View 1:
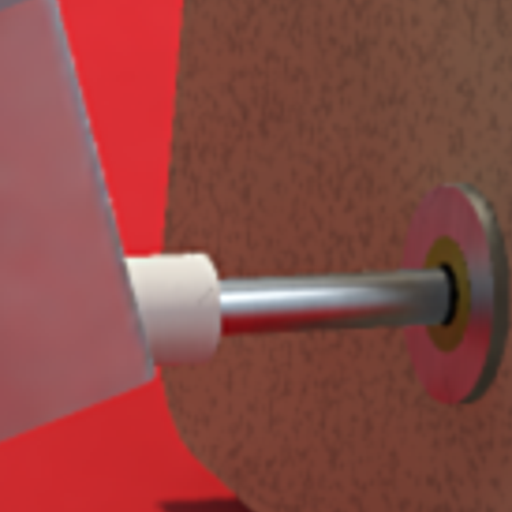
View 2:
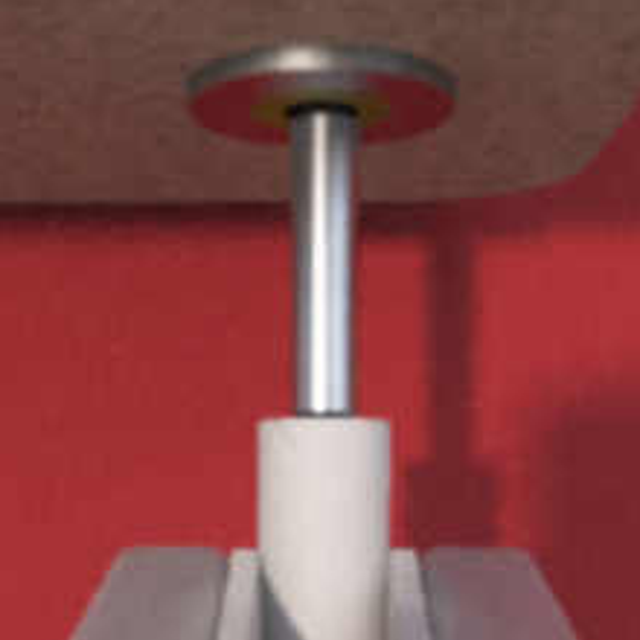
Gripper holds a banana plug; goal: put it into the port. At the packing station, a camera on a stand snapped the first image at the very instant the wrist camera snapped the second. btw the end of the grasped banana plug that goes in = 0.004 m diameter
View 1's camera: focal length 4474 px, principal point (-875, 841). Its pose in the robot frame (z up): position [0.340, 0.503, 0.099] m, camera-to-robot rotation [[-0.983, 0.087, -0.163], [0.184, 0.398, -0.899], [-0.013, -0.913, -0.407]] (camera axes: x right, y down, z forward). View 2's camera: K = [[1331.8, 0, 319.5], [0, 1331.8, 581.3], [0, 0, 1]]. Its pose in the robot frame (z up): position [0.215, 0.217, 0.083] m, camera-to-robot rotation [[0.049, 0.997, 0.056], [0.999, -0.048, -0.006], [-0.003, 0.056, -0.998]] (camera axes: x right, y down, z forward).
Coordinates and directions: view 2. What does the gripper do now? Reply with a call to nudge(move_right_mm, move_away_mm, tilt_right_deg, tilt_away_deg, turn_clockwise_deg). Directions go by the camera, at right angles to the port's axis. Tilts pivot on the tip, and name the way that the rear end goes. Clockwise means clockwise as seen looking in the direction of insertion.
nudge(-0.2, 0.0, 0, 0, 0)
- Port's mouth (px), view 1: (445, 294)
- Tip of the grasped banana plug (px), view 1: (445, 295)
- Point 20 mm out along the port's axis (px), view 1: (176, 309)
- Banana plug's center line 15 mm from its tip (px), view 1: (242, 306)
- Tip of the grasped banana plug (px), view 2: (325, 114)
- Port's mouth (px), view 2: (321, 111)
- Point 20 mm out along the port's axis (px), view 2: (323, 454)
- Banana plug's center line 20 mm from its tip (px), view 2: (324, 456)
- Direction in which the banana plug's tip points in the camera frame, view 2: [0.00, -1.00, -0.06]
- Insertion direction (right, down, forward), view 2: [-0.01, -1.00, -0.06]
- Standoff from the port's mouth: 0.2 mm
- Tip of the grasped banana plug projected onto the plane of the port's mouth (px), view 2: (325, 111)
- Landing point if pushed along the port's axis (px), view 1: (447, 295)

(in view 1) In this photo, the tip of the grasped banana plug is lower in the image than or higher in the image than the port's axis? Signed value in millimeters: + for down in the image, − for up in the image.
0.1

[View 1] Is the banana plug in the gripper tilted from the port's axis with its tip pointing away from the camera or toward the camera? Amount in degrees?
0 deg
